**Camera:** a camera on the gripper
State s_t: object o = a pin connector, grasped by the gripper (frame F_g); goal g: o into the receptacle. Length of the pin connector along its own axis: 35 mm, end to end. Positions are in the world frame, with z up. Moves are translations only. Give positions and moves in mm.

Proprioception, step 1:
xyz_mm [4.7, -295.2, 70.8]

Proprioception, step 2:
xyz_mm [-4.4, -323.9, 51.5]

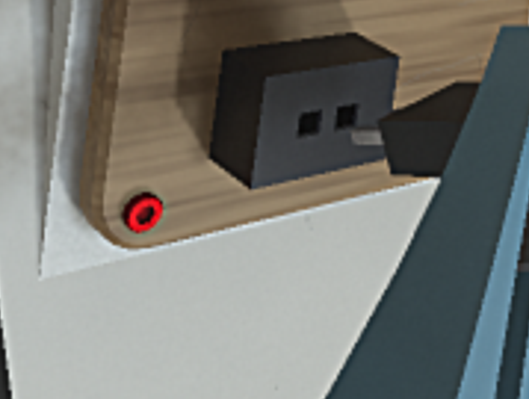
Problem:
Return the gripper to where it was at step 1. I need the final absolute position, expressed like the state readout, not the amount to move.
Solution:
[4.7, -295.2, 70.8]
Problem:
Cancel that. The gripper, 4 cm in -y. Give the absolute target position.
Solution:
[-4.4, -363.9, 51.5]
